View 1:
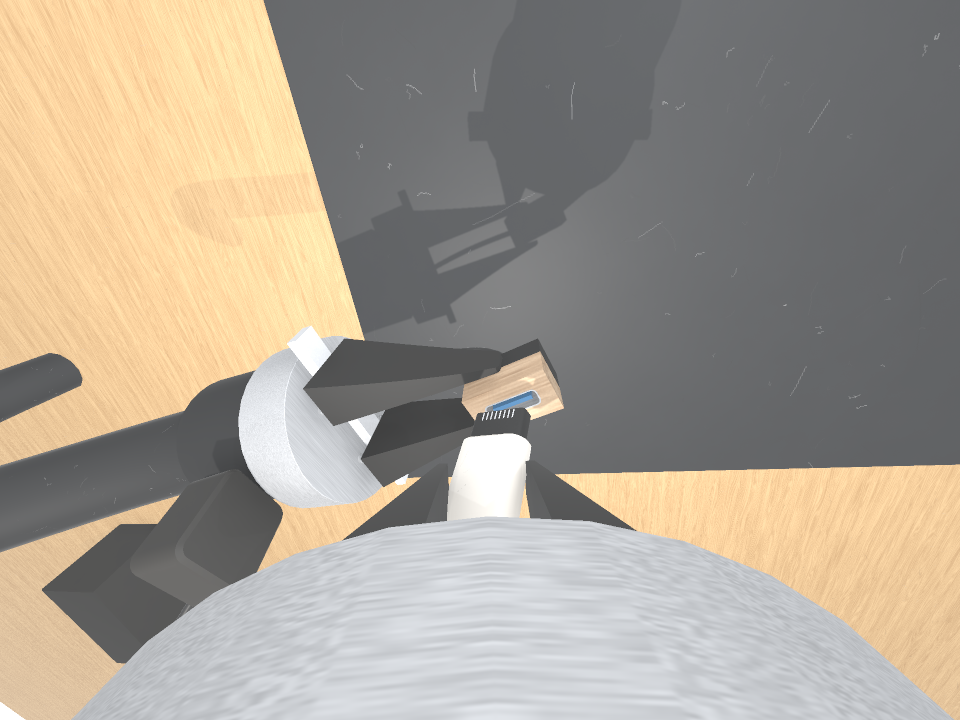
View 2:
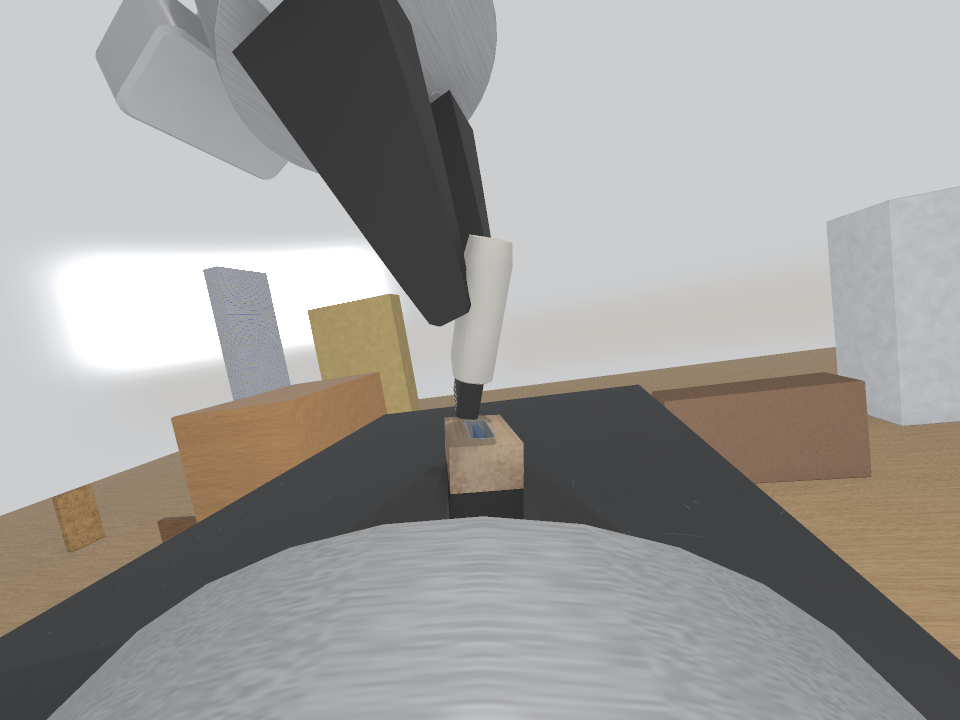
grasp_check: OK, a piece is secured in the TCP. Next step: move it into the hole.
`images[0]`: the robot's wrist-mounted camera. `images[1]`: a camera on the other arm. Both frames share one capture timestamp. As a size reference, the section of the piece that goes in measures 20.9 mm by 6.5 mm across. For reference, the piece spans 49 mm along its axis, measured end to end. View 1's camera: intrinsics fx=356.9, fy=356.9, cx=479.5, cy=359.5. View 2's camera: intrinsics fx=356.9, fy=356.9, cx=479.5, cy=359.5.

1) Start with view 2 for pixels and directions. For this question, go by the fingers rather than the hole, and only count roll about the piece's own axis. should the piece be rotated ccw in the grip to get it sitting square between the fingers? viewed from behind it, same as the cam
no
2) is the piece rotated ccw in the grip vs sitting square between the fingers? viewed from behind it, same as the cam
yes
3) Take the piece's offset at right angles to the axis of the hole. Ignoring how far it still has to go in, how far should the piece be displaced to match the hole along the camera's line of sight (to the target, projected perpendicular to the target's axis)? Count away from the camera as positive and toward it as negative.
+2.4 mm
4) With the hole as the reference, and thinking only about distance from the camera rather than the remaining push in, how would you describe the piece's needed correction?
Further from the camera
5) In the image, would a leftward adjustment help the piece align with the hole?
No
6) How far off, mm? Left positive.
4.2 mm
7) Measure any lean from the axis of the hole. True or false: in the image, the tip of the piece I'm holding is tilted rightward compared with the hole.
False
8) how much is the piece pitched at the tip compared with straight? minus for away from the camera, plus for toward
-16°
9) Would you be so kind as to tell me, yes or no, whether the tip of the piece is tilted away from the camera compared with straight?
Yes
